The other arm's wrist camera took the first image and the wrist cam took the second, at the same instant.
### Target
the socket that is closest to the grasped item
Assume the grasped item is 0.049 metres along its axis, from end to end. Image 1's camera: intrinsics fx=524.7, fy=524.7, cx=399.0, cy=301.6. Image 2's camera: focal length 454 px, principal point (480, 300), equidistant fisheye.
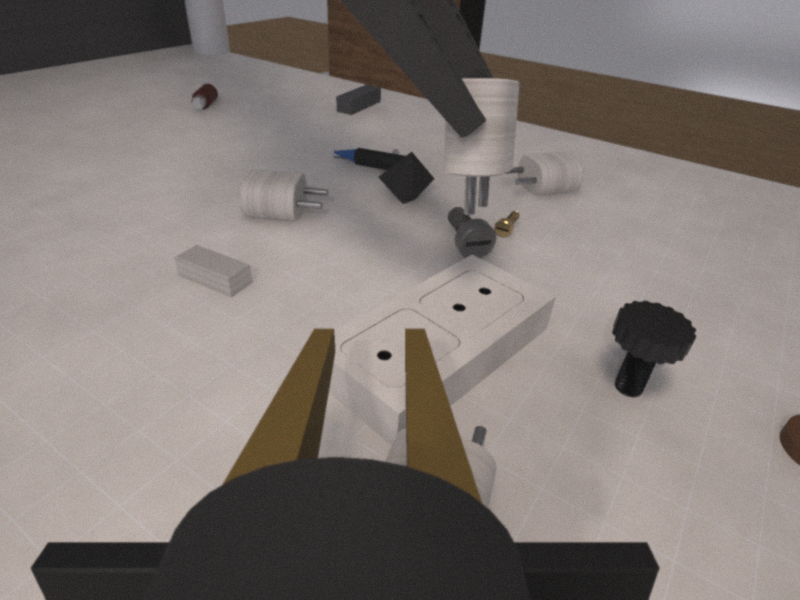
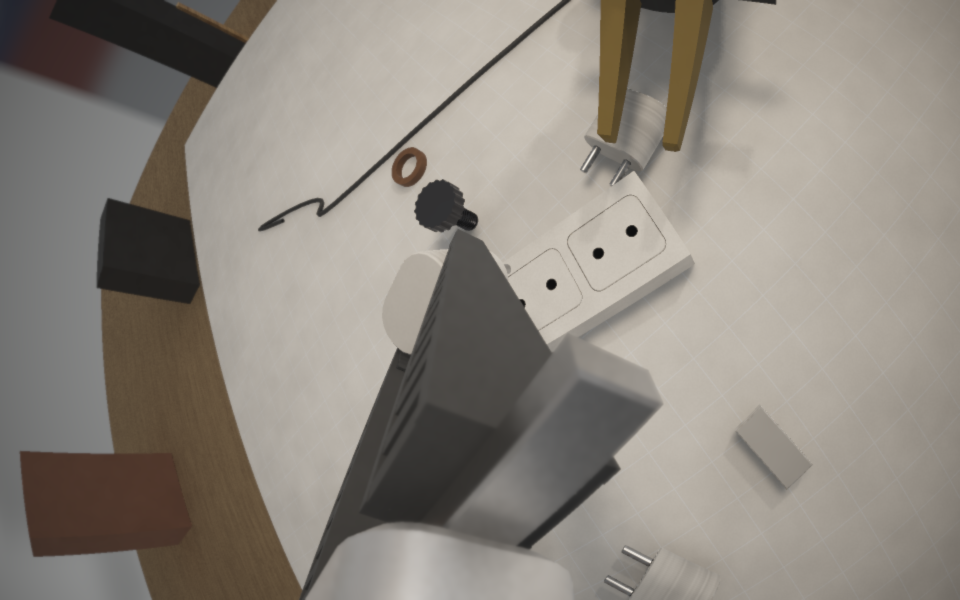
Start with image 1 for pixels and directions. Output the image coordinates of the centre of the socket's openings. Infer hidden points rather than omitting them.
(472, 299)

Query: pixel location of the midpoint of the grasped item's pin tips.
(476, 210)

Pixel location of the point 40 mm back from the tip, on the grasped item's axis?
(482, 106)

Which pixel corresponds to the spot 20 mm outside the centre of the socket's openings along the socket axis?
(478, 261)

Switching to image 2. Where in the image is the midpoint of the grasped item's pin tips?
(495, 287)

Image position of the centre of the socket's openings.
(535, 294)

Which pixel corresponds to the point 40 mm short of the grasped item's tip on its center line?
(432, 301)

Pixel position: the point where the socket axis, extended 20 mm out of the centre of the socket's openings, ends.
(516, 287)

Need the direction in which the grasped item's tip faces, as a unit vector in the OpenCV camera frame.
[0.56, -0.13, 0.82]

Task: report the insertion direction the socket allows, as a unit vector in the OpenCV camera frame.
[0.54, 0.15, 0.83]

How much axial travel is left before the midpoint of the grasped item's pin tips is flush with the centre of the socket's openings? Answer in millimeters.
42.8 mm

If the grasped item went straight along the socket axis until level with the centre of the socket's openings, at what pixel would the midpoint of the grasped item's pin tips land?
(540, 302)

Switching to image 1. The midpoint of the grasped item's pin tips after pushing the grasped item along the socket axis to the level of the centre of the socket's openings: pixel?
(463, 294)

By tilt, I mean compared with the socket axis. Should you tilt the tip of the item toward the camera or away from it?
away

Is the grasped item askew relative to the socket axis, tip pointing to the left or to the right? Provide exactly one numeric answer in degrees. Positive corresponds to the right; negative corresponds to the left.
5

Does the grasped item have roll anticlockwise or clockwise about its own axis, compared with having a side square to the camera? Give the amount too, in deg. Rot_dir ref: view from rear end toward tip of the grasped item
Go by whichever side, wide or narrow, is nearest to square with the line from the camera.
Clockwise, 16°

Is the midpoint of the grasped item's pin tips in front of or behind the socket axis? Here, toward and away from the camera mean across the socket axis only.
Behind

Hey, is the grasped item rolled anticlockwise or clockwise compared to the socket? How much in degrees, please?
Anticlockwise, 20°

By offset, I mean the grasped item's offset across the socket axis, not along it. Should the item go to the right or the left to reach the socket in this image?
The right
